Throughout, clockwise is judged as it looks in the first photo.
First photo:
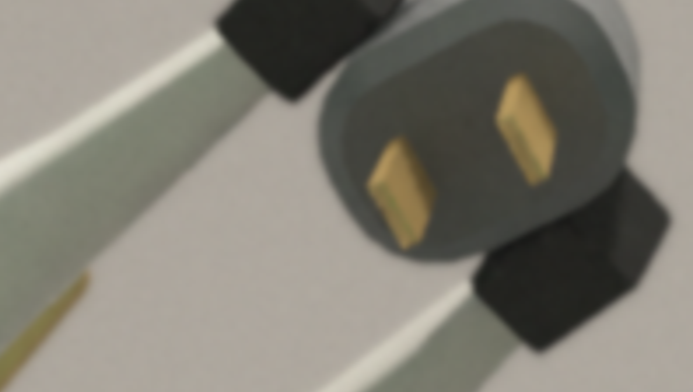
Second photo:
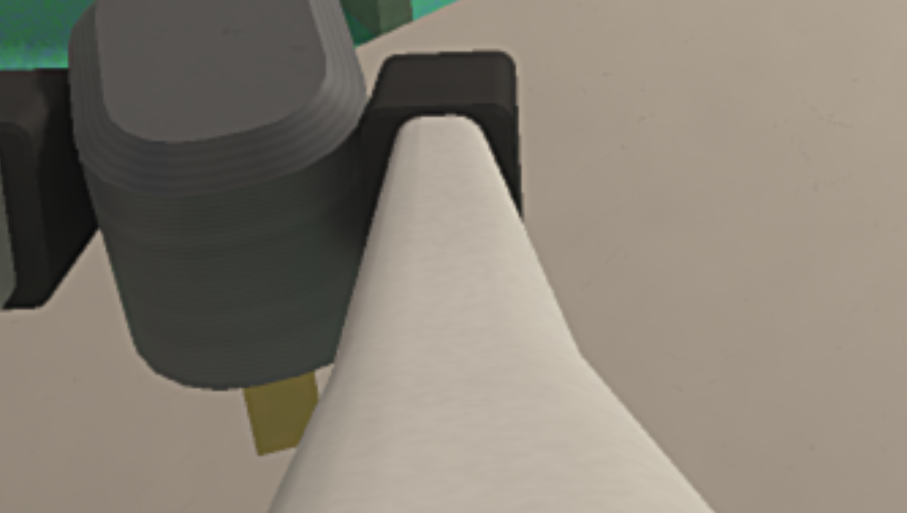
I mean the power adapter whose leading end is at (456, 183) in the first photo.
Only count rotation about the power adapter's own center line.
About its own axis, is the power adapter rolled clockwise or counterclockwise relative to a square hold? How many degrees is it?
15 deg clockwise
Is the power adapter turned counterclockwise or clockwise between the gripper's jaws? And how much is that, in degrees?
15 deg clockwise
